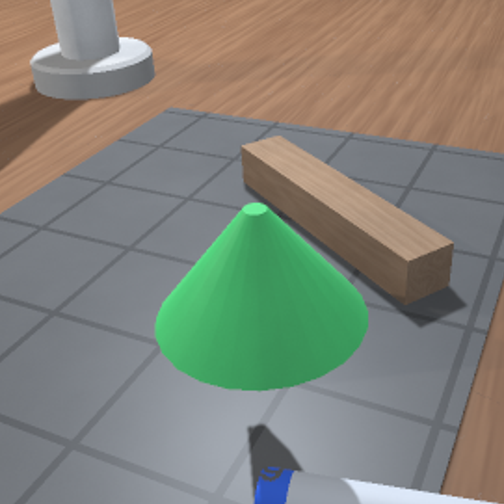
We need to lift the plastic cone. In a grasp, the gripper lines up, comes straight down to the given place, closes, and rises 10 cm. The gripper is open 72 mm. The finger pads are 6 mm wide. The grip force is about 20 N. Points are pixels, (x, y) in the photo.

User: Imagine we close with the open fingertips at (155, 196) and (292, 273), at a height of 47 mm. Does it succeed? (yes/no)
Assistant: no
